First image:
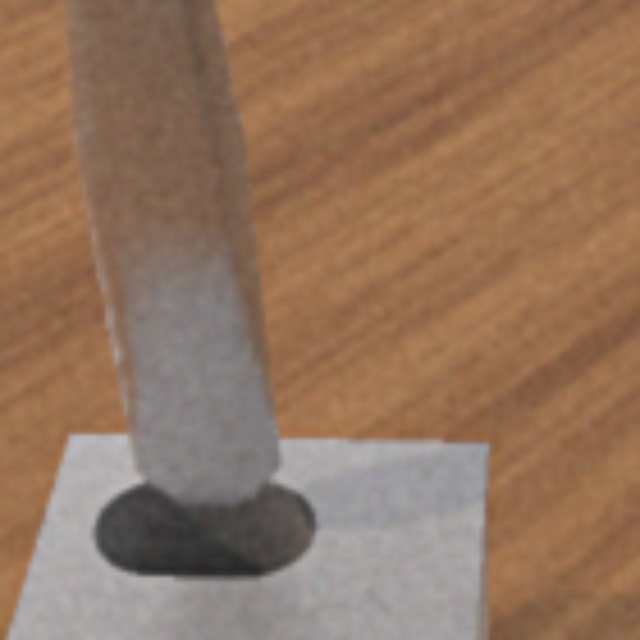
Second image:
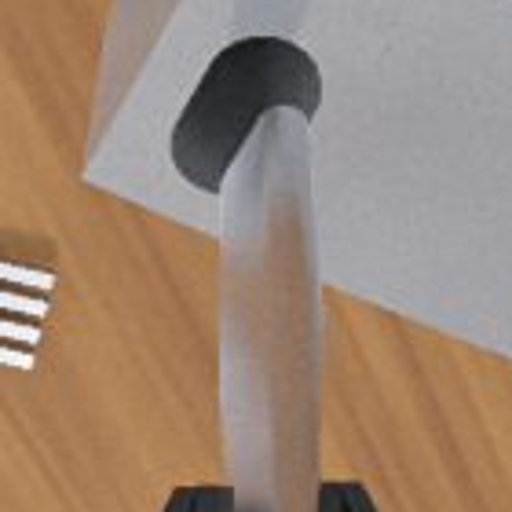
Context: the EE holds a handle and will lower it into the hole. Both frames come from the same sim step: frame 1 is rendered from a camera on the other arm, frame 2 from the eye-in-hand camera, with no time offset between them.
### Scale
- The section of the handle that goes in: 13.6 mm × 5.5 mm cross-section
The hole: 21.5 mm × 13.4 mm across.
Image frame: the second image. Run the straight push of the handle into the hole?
Yes. It's lined up and straight, so guide it straight in.
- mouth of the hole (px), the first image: (205, 527)
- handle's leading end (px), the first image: (212, 493)
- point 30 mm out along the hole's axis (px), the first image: (166, 279)
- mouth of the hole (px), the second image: (245, 117)
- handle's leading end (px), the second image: (263, 139)
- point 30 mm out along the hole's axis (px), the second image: (246, 268)
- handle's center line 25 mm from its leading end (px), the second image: (267, 268)
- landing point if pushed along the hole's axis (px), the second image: (263, 112)
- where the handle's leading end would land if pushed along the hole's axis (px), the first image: (218, 538)
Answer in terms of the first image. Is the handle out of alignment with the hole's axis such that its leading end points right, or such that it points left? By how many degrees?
0 degrees
